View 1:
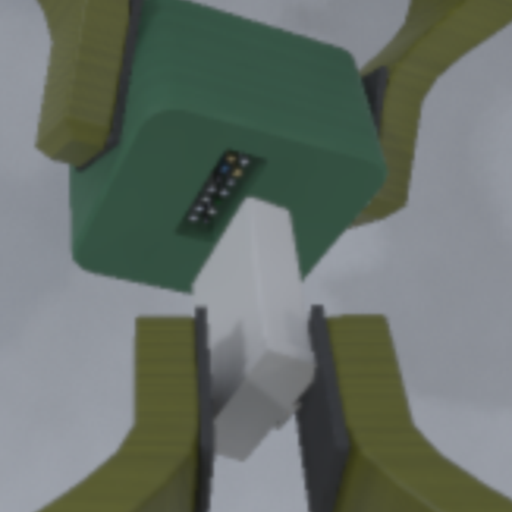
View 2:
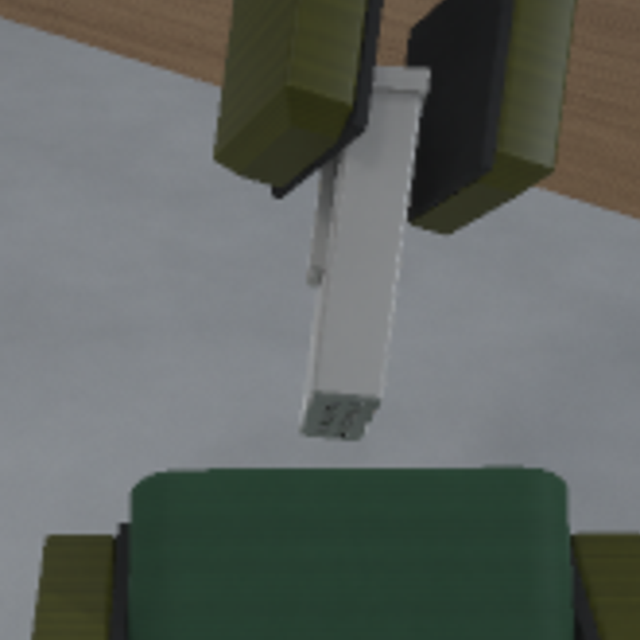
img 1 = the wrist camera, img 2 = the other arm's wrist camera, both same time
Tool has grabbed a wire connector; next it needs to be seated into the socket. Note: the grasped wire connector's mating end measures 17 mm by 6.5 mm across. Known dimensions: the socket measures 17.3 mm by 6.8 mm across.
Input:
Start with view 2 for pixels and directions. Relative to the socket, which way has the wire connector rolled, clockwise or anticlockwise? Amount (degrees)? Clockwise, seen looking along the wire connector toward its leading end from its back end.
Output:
Clockwise, 1°

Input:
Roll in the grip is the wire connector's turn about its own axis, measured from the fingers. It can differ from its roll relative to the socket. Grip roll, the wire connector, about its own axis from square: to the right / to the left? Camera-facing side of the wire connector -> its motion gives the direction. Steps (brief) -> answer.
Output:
Across its leading end, its midline runs from [304, 416] to [371, 423]
Square in the fingers, that would run from [307, 413] to [366, 426]
So it's rolled about 23° to the left
=> Left

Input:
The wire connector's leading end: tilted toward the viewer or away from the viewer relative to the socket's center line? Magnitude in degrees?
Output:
Away, 6°

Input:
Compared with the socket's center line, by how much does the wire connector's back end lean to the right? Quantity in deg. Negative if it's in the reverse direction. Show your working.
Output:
Leading end at [337, 419]
20 mm back along its center line: [364, 217]
If it were straight, that would be at [334, 227]
The difference has a component of 29.4 px to the right
At about 10.37 px/mm, that's 29.4 / 10.37 = 2.8 mm
Its back end leans asin(2.8 / 20) = 8° that way, so its leading end points to the left
=> 8
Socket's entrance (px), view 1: [219, 198]
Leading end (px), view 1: [238, 250]
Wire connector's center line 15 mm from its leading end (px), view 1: [246, 323]
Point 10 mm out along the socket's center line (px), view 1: [227, 250]
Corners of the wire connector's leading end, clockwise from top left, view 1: [247, 194], [290, 210], [231, 299], [190, 286]
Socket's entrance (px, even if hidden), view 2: [360, 509]
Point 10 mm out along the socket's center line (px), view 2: [358, 409]
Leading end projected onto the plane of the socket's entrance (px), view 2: [338, 510]
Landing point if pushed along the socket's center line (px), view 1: [231, 202]

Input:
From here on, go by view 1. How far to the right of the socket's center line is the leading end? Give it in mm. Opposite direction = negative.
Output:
1.6

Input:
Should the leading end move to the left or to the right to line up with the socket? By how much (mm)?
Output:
Left, 1.6 mm
